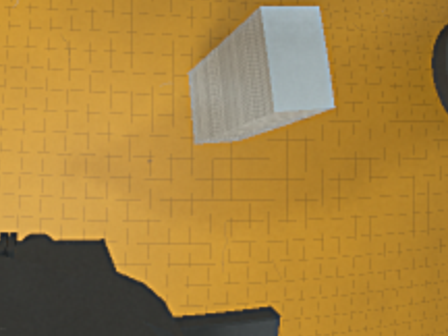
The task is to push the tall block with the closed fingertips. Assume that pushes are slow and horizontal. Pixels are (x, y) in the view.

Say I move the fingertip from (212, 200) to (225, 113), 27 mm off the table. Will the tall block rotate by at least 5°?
No.
